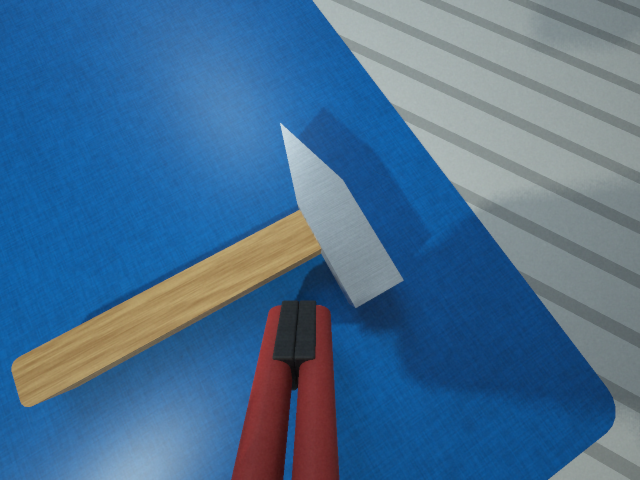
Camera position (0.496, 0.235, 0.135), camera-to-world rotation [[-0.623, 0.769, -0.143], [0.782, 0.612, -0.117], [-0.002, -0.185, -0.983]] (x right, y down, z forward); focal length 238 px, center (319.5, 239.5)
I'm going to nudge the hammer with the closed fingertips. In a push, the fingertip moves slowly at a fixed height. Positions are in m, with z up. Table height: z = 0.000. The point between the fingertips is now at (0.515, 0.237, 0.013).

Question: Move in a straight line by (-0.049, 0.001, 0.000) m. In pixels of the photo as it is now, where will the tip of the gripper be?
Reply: (361, 242)

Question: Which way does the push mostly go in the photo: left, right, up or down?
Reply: up

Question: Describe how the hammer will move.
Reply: It slides, and turns counterclockwise by about 30° (seen from above).

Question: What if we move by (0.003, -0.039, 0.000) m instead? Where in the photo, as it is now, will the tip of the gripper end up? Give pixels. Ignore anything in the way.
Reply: (237, 271)

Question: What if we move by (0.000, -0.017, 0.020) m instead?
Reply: (265, 297)

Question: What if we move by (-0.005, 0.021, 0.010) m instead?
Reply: (342, 343)

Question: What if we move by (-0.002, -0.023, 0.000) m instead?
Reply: (267, 284)

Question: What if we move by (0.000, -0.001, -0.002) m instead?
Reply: (298, 314)
